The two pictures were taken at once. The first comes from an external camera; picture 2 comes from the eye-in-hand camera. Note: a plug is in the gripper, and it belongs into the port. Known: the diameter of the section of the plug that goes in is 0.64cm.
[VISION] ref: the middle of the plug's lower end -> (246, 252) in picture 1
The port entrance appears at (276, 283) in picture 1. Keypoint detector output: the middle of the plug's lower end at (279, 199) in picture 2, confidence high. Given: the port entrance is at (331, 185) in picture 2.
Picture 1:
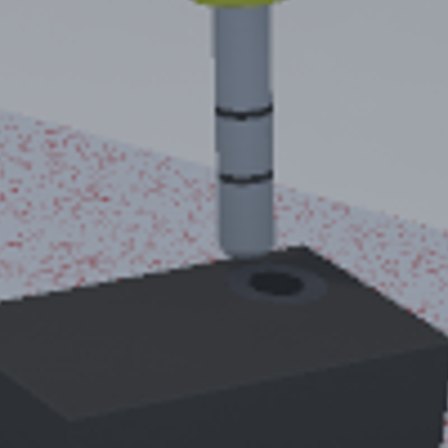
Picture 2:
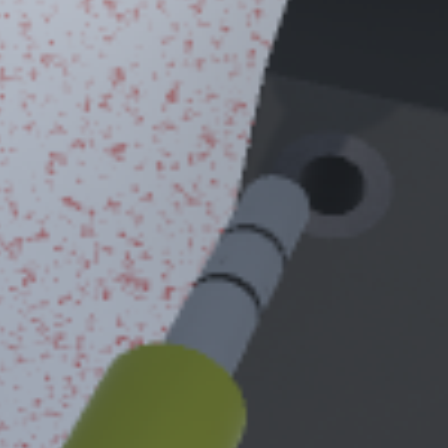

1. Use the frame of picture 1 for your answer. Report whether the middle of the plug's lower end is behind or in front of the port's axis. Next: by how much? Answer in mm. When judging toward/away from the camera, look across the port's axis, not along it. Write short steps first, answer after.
Picture 1: tip at (246, 252), port at (276, 283)
Picture 2: tip at (279, 199), port at (331, 185)
Let g be the gap along the axis, d the offset away from picture 1's camera, and s the offset to the right in picture 1
s ≈ -3.7 mm
In picture 1 it looks 3.1 mm out along the axis: 0.92 g + 0.39 d = 3.1
In picture 2 it looks -4.4 mm across the axis (right is positive): -0.79 d + 0.62 s = -4.4
Solving: g = 2.2 mm, d = 2.7 mm
Answer: 2.7 mm behind

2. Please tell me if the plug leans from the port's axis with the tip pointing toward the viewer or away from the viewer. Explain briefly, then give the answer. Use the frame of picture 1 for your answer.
If it were straight, the plug would be seen about 67° from end-on
It's seen about 71° from end-on
Its back end leans 71 - 67 = 4° away from the viewer, so its tip points toward the viewer
Answer: toward

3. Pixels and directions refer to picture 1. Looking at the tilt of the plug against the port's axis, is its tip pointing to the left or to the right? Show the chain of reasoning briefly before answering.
Tip at (246, 252)
20 mm back along its center line: (243, 80)
If it were straight, that would be at (266, 85)
The difference has a component of 23.9 px to the left
At about 9.05 px/mm, that's 23.9 / 9.05 = 2.6 mm
Its back end leans asin(2.6 / 20) = 7° that way, so its tip points to the right
Answer: right
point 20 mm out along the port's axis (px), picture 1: (296, 117)
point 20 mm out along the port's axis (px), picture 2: (303, 306)
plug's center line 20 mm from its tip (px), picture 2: (212, 329)
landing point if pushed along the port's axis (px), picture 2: (283, 187)
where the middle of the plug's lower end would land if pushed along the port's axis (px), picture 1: (244, 271)

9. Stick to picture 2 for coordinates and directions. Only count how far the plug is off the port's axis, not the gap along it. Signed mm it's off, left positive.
4.4 mm

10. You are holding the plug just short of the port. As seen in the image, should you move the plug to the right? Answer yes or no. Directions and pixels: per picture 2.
Yes
